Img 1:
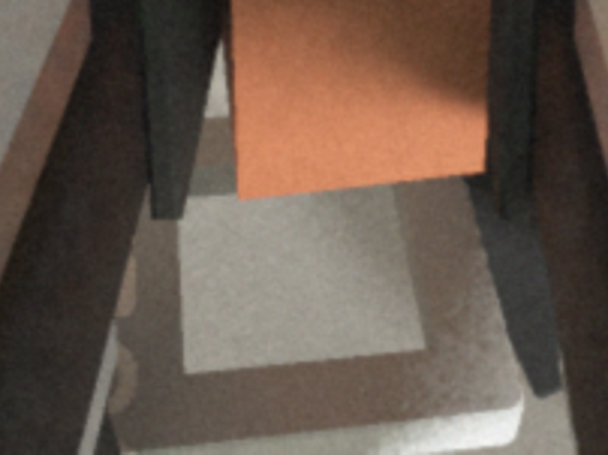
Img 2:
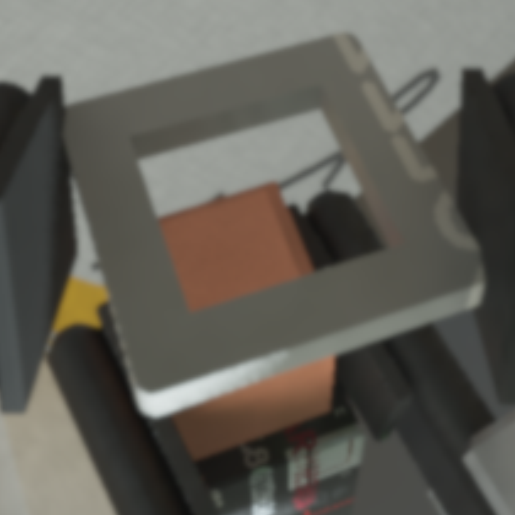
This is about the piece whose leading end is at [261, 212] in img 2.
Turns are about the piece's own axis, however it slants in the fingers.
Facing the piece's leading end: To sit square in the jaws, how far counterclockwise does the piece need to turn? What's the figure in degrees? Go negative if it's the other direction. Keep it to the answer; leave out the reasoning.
+20

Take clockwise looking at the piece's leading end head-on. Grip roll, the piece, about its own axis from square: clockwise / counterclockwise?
Clockwise

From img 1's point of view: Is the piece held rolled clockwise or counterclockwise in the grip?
Clockwise

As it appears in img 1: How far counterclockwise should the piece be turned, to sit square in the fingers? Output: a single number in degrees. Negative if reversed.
+20
